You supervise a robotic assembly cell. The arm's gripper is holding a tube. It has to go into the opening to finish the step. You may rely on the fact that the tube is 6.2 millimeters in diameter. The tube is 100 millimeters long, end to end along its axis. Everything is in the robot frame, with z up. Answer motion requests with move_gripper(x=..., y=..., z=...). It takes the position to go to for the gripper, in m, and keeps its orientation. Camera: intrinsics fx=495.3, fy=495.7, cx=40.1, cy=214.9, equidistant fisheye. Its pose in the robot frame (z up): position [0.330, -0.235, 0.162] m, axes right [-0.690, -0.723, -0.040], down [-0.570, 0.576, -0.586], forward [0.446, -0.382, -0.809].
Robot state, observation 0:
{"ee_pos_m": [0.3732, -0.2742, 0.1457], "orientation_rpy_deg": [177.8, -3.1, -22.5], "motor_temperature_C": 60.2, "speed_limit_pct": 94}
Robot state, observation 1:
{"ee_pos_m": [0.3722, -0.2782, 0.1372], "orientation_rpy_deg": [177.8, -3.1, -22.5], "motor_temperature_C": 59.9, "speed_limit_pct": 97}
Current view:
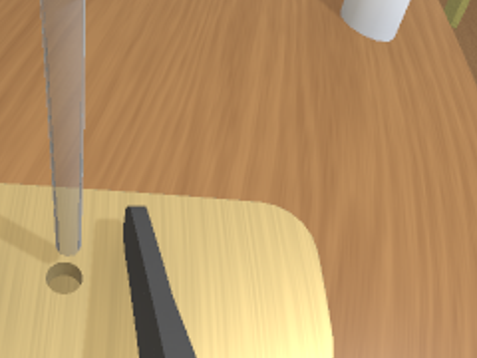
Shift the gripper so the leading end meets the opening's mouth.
move_gripper(x=0.3706, y=-0.2751, z=0.1268)

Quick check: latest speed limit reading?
97%

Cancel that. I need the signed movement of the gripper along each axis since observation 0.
[-0.0010, -0.0040, -0.0085]

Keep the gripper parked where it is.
move_gripper(x=0.3722, y=-0.2782, z=0.1372)
